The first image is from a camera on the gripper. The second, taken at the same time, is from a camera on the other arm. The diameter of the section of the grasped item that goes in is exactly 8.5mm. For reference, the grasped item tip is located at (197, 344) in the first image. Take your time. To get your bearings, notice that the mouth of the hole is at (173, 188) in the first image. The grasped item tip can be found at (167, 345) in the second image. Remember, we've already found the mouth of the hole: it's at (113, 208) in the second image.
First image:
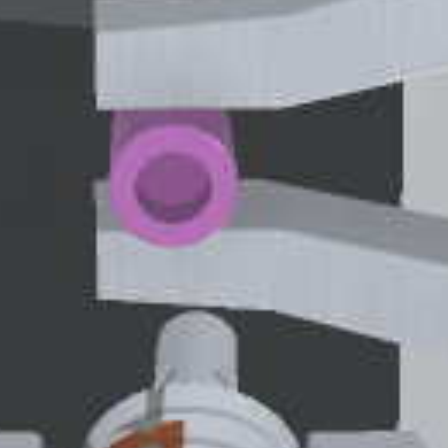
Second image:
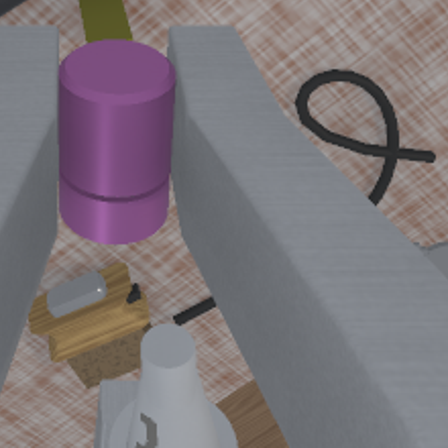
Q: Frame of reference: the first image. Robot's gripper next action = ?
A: Swing the grasped item's rear end 3° to the right and 5° nearer to the camera, pivoting on its leading end. Move the grasped item 1.8 mm to the left and 8.9 mm nearer to the camera. Then slide it straight in.
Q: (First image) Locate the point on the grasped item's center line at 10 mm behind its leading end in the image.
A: (195, 394)
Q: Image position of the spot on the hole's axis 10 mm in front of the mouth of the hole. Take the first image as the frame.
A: (174, 218)
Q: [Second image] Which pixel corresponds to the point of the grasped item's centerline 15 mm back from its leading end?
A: (171, 408)
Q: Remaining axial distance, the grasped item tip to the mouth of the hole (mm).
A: 24.6 mm
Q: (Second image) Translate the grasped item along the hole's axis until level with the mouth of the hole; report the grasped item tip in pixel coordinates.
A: (176, 219)
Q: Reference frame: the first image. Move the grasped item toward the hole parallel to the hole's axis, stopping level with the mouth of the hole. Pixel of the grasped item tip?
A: (191, 255)
